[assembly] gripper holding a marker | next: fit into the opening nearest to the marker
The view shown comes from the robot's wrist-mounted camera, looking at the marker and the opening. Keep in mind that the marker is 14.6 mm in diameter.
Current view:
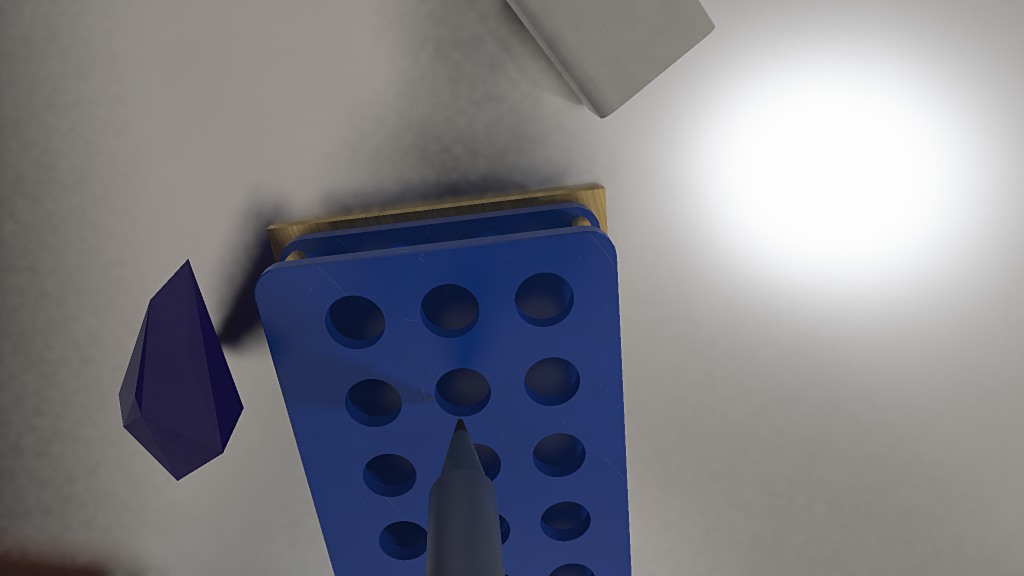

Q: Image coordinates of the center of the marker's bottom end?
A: (460, 421)
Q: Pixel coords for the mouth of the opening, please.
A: (462, 392)
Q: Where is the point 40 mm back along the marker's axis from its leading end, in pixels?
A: (464, 536)
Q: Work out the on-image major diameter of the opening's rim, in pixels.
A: 56 px
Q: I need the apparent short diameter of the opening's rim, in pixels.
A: 48 px
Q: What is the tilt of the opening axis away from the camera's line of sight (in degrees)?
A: 32°
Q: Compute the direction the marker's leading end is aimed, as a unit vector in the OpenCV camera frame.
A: [-0.09, -0.38, 0.92]
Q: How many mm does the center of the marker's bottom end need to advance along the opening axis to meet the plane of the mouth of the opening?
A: 9 mm
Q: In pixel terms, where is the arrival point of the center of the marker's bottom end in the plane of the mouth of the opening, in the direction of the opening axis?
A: (461, 402)
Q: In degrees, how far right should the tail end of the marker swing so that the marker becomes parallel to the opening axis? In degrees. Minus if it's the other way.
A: -2
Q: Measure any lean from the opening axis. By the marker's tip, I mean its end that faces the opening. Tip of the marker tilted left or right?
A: Left
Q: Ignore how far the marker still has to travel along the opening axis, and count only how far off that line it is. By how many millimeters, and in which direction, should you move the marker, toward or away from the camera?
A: 3 mm toward the camera
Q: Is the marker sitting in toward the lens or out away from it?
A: out
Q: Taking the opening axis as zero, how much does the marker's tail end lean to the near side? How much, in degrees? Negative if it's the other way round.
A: 0
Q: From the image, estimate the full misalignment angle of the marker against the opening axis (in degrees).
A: 2°
